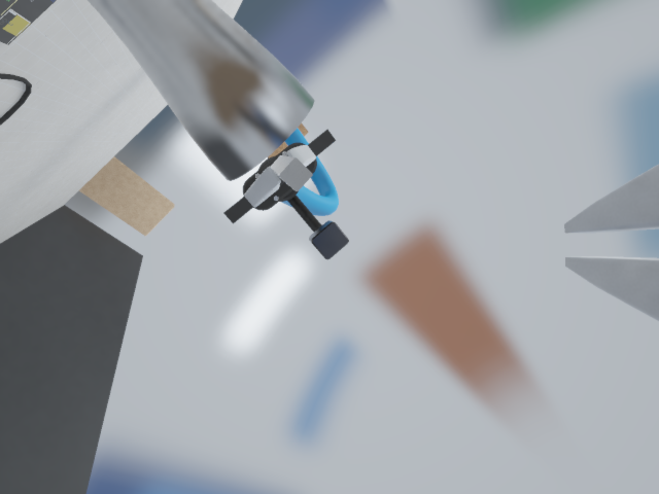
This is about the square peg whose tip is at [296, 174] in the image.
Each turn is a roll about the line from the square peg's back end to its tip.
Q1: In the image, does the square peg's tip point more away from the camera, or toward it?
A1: toward
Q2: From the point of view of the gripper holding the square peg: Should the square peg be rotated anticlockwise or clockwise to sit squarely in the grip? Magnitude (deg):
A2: anticlockwise, 9°
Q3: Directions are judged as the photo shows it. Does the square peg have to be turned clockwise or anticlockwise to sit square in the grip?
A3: clockwise
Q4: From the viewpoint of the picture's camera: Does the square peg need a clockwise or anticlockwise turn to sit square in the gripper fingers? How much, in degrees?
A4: clockwise, 9°
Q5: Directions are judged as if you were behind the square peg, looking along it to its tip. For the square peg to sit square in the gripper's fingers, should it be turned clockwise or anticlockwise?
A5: anticlockwise
